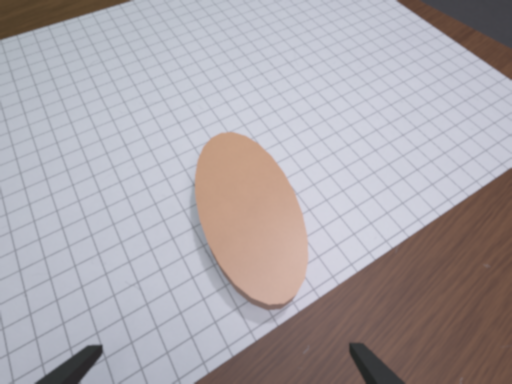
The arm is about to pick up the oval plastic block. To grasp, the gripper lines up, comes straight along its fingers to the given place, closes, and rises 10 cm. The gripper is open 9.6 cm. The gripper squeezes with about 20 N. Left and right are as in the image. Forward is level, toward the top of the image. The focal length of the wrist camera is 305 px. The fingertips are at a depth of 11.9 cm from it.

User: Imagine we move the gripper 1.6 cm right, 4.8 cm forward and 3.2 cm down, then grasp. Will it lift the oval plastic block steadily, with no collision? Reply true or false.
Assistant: true

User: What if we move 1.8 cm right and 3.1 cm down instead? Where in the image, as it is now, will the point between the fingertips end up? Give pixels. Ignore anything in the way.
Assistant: (267, 350)

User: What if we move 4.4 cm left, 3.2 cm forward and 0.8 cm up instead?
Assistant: (124, 260)

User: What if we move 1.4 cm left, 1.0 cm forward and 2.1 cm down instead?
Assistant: (200, 325)

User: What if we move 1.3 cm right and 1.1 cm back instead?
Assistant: (258, 380)

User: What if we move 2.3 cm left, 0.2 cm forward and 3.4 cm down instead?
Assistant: (184, 345)
